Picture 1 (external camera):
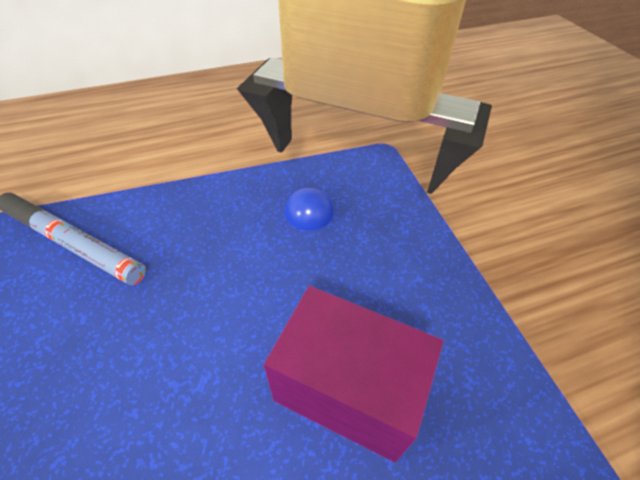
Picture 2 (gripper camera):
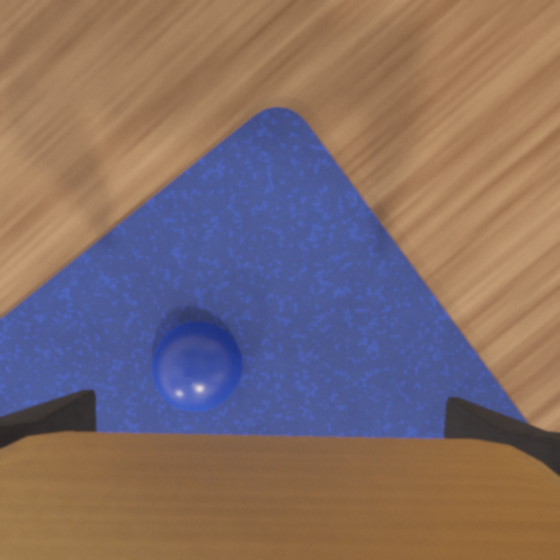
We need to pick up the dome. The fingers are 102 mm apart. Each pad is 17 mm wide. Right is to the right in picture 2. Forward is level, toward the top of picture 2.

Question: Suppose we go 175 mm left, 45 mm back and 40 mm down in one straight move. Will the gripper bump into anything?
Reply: No.
